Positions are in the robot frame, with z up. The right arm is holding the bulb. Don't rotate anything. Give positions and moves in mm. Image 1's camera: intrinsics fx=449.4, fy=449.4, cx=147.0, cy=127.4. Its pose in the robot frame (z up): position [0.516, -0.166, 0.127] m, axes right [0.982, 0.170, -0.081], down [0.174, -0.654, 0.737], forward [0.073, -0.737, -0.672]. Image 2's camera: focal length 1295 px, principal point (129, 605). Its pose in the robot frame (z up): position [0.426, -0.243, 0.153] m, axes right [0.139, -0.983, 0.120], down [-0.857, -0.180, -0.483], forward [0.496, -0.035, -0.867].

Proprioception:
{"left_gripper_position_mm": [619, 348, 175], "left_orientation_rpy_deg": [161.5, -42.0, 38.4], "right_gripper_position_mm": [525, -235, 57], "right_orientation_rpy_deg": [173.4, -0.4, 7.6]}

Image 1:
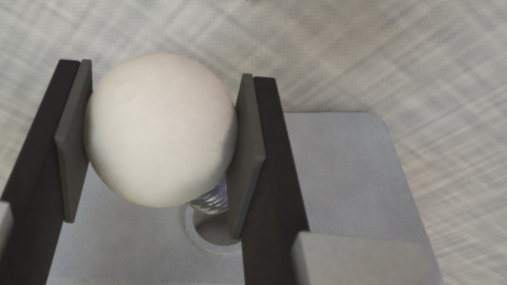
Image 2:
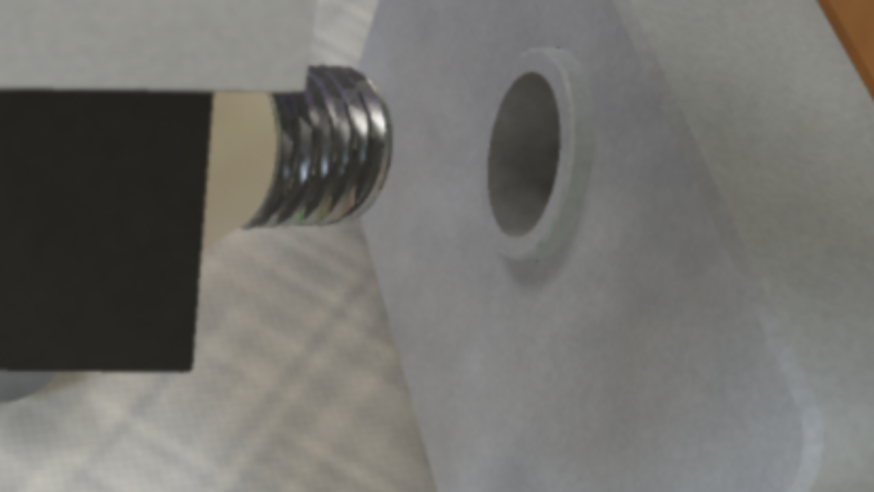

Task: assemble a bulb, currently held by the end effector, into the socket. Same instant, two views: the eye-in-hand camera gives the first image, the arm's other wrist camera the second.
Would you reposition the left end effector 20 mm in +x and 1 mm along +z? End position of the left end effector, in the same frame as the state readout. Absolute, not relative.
[639, 348, 176]
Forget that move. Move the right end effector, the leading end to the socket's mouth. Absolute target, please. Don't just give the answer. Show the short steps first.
Now at [525, -235, 57]
Move by [9, -22, -4]
x: 525 + 9 = 534
y: -235 - 22 = -257
z: 57 - 4 = 53
So: [534, -257, 53]
